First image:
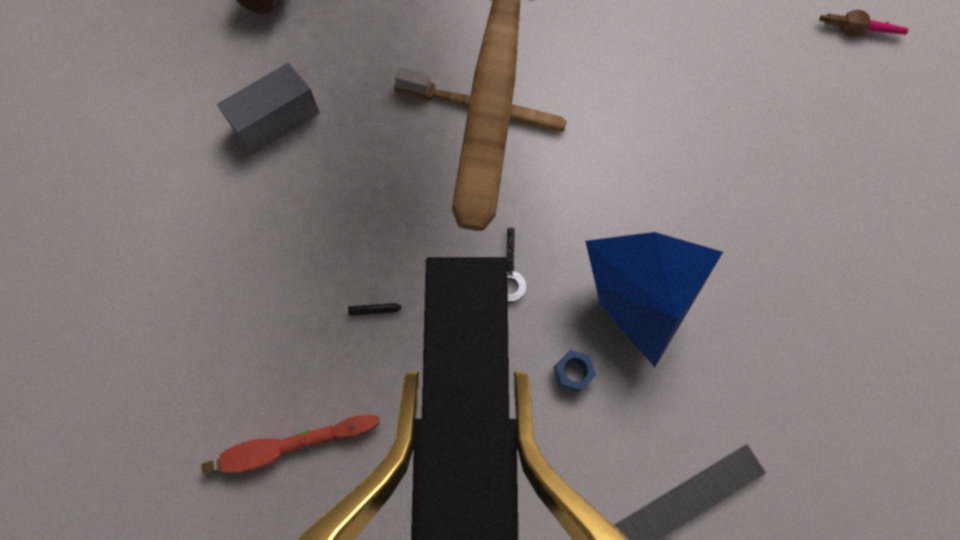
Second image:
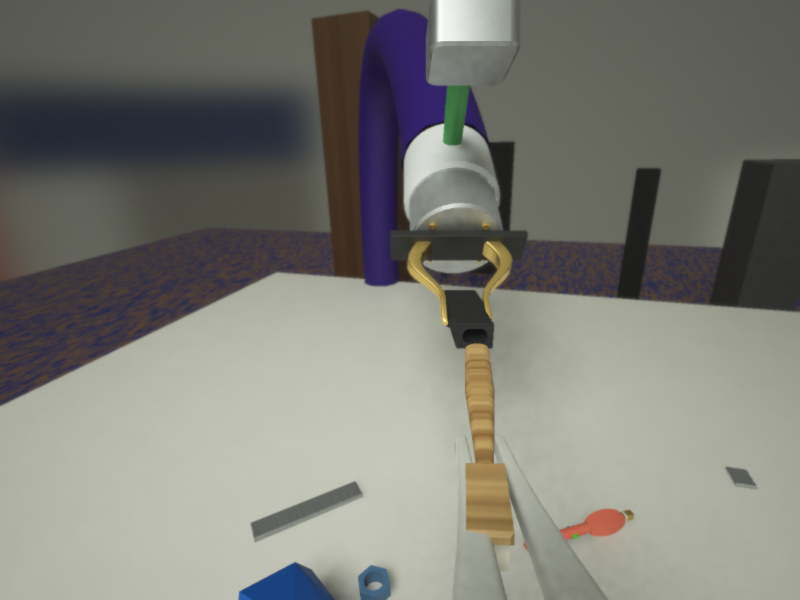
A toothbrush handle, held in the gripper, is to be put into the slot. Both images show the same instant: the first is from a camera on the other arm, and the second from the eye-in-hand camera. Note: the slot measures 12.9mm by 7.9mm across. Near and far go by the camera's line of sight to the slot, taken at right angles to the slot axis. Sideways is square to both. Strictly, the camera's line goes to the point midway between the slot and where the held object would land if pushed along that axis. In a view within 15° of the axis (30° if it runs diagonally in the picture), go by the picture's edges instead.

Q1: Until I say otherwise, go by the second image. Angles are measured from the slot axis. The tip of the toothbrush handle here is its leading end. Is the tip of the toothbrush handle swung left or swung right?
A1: It's swung right.
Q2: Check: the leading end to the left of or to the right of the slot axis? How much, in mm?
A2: 1.6 mm left
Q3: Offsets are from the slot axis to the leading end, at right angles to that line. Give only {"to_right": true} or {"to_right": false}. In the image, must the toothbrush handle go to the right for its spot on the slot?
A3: {"to_right": true}
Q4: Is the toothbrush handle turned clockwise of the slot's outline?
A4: No.
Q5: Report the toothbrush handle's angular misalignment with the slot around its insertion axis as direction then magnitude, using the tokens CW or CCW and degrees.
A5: CCW 5
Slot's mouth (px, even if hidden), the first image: [467, 264]
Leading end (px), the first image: [471, 227]
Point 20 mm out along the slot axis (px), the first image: [467, 188]
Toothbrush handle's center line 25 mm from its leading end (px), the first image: [485, 138]
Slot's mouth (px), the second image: [475, 336]
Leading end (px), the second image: [476, 347]
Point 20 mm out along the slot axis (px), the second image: [482, 351]
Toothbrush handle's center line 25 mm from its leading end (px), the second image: [478, 369]
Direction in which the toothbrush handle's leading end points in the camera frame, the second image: [0.14, -0.28, 0.95]
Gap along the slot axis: 10.2 mm
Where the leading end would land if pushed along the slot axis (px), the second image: [473, 339]
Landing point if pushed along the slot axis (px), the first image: [471, 266]
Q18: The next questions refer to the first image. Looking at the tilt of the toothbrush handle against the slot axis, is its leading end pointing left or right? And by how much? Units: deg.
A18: 8° left
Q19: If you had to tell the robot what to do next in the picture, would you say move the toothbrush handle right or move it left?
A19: I'd say move it left.
